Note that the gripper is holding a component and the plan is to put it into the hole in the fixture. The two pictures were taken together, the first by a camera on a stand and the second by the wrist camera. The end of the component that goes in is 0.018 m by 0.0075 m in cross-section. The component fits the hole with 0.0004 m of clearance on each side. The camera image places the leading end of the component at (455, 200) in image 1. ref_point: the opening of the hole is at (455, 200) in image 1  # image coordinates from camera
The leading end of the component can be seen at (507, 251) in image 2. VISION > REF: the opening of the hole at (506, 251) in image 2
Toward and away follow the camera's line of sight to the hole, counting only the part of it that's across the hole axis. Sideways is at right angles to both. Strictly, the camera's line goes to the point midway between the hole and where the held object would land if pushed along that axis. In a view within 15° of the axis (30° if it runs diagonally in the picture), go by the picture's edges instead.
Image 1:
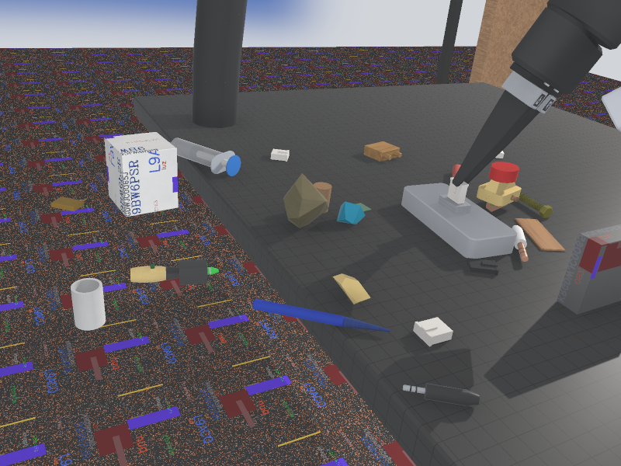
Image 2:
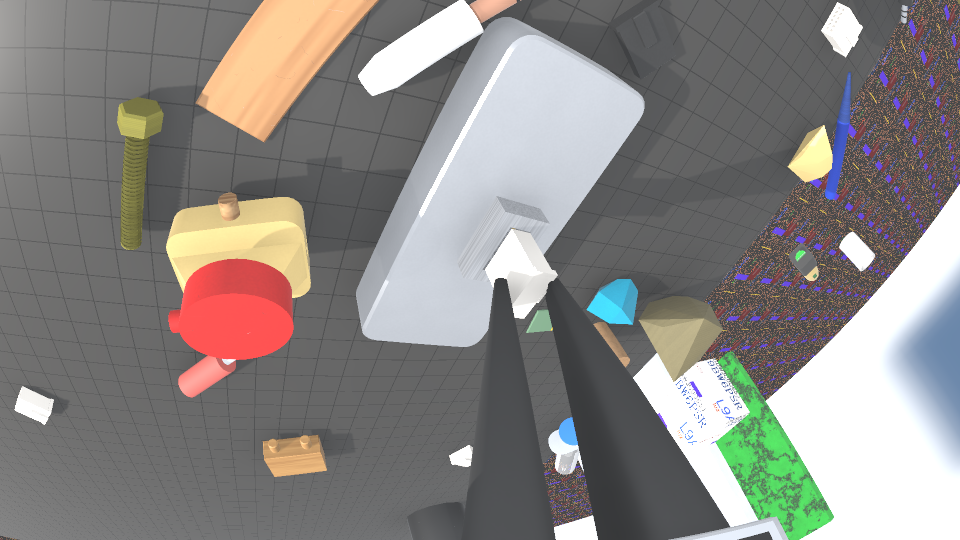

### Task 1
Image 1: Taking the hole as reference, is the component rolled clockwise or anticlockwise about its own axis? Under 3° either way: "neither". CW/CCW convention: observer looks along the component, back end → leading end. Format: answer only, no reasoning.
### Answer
neither

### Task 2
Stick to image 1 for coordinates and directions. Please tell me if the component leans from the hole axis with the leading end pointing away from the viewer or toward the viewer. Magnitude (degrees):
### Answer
0°

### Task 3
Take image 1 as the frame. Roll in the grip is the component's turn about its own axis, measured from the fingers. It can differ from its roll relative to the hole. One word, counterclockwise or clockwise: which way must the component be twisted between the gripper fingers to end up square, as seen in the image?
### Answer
counterclockwise

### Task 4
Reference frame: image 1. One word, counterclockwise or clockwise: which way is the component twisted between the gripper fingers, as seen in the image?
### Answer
clockwise

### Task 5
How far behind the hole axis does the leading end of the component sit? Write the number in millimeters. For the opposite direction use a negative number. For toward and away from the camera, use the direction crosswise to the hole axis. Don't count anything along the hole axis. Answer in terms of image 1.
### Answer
-0.3

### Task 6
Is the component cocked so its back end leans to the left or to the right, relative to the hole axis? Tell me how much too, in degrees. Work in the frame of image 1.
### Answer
0°
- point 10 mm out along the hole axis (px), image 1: (457, 190)
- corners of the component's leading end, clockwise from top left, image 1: (447, 196), (453, 196), (463, 203), (457, 204)
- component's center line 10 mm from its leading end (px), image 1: (457, 190)
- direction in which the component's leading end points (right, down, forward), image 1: [-0.08, 0.88, 0.46]
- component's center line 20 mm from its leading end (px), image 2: (529, 295)
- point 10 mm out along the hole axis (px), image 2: (517, 272)
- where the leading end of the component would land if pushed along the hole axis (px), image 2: (506, 250)
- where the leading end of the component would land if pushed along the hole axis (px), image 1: (455, 200)
